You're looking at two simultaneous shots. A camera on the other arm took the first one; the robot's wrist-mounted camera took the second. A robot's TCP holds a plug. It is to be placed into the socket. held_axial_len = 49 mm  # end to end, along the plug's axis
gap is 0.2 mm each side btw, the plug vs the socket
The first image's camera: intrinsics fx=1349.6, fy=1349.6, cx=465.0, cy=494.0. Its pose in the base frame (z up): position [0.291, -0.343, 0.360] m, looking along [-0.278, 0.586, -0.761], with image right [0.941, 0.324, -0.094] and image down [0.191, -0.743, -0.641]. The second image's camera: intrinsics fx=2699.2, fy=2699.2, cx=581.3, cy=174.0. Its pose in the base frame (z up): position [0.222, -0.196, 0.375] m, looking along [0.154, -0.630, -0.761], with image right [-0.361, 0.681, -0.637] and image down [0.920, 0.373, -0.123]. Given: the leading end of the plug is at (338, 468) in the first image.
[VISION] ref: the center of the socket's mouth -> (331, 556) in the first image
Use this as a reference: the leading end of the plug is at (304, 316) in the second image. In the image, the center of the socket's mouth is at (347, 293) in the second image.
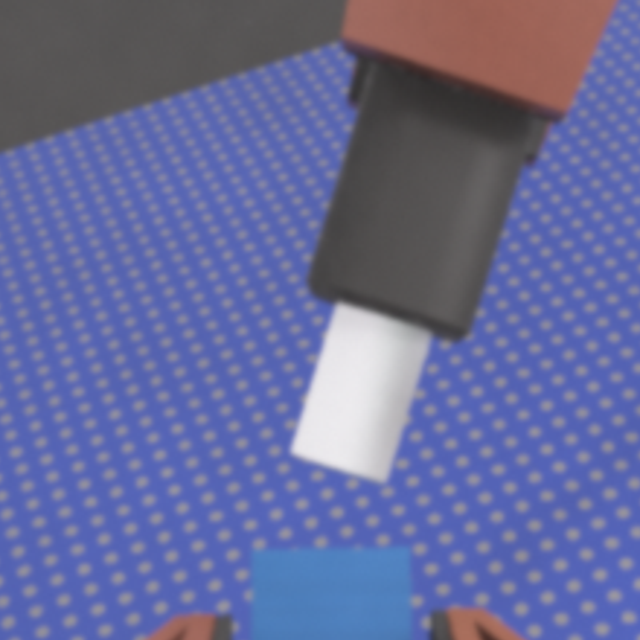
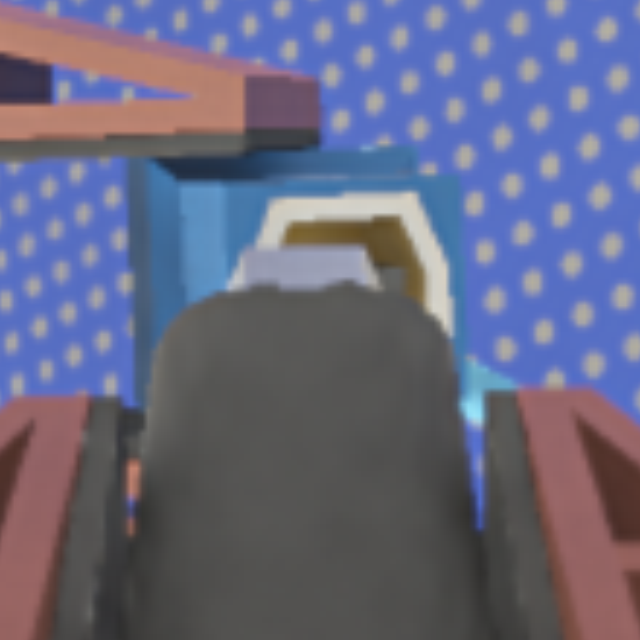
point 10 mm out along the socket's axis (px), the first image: (329, 430)
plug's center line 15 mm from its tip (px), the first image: (397, 279)
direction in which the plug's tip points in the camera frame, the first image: [-0.30, 0.95, 0.04]
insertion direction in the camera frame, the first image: [0.03, 0.99, -0.14]
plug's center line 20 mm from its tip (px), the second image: (306, 496)
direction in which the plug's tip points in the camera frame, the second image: [-0.10, -0.32, 0.94]
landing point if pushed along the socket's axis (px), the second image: (278, 310)
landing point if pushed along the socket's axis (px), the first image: (339, 551)
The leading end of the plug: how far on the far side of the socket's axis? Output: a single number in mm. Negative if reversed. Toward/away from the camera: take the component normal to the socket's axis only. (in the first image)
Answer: -3.6
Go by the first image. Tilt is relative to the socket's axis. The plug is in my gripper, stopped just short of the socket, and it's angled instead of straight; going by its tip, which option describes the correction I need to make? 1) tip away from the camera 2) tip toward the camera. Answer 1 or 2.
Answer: 2
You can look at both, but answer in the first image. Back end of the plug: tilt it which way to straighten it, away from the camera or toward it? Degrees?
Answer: Away from the camera, 12°
